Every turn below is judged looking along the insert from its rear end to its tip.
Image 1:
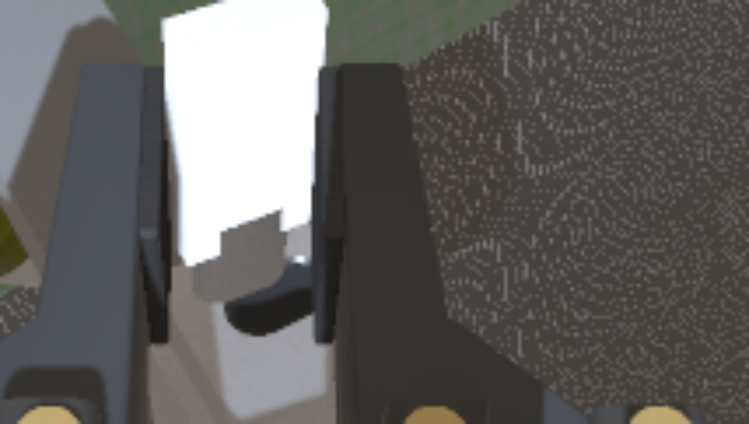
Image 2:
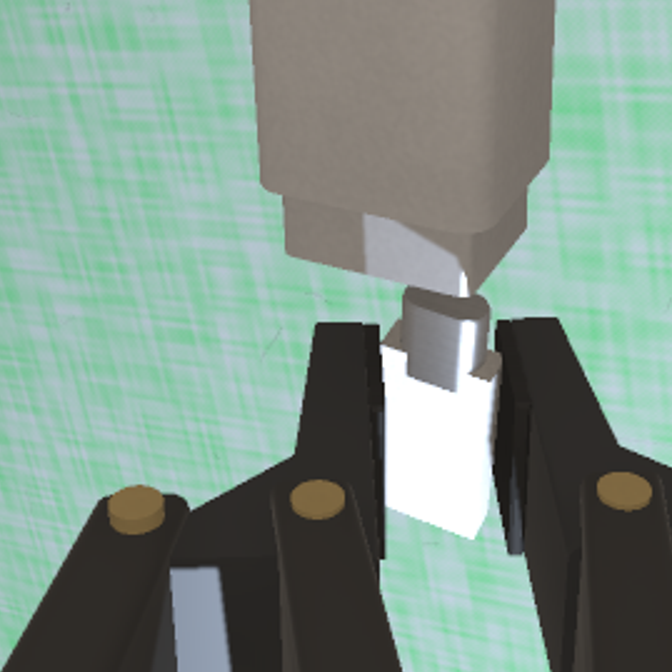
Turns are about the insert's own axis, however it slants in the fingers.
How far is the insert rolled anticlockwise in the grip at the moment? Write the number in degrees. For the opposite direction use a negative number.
28
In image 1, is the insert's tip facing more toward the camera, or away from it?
away
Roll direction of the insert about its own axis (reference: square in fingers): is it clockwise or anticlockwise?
anticlockwise
